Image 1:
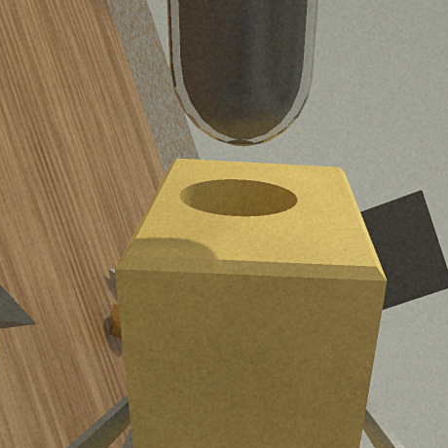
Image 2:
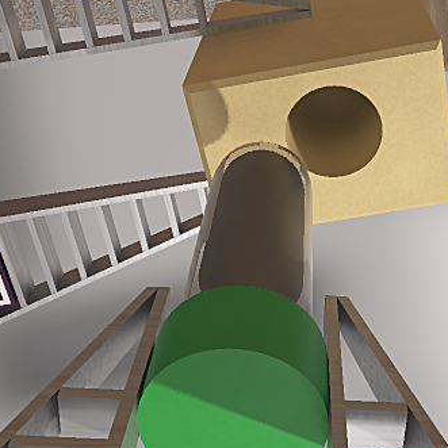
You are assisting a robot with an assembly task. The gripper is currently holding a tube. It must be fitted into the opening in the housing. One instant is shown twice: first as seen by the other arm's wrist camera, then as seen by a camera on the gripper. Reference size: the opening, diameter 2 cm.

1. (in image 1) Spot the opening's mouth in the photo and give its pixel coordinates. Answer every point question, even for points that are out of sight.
(239, 196)
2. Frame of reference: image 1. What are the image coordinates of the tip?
(241, 143)
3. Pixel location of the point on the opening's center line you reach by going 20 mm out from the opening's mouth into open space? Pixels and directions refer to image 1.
(241, 66)
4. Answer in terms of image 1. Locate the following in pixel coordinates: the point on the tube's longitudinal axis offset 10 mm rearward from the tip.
(242, 63)
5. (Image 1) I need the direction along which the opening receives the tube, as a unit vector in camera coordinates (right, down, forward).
[-0.06, 0.85, 0.53]
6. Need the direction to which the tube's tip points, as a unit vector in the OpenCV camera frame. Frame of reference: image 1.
[-0.06, 0.84, 0.53]
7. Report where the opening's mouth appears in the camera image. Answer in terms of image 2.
(333, 132)
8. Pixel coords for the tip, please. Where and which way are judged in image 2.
(264, 171)
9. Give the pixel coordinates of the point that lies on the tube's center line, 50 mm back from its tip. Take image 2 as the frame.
(246, 320)
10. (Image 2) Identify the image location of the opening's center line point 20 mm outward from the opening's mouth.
(336, 173)
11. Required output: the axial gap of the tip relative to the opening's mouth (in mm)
12.0 mm
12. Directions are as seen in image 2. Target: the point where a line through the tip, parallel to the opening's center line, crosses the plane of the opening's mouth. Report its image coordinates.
(266, 147)
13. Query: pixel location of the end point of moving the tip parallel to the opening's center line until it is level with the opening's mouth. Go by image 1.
(239, 225)
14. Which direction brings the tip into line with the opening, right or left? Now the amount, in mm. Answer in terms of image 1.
Left, 0.2 mm
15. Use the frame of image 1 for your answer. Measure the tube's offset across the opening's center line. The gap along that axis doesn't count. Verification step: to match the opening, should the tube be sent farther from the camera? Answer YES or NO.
YES
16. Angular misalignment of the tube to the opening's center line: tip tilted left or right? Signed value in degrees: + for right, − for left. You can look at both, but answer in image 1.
0
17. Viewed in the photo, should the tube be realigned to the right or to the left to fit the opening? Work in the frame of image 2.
Right
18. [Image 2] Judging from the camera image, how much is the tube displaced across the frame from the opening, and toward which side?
13.6 mm toward the left
